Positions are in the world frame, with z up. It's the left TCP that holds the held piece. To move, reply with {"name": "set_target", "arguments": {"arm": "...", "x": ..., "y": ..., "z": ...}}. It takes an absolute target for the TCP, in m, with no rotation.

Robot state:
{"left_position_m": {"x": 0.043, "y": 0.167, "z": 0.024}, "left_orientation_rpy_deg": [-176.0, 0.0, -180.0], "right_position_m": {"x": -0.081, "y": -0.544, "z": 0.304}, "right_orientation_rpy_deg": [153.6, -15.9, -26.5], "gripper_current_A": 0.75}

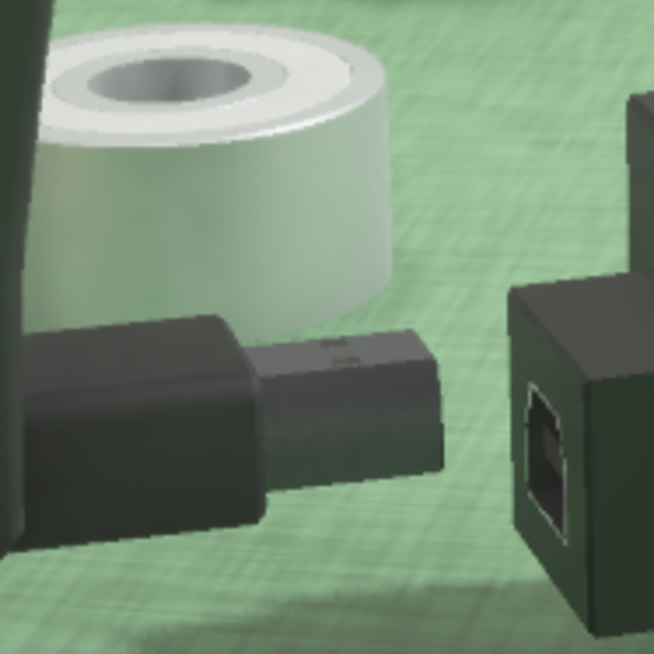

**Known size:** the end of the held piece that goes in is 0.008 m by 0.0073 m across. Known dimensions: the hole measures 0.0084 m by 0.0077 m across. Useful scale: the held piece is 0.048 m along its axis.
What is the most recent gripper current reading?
0.75 A
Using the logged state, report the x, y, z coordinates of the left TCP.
{"x": 0.043, "y": 0.167, "z": 0.024}
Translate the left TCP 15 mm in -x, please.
{"name": "set_target", "arguments": {"arm": "left", "x": 0.028, "y": 0.167, "z": 0.024}}
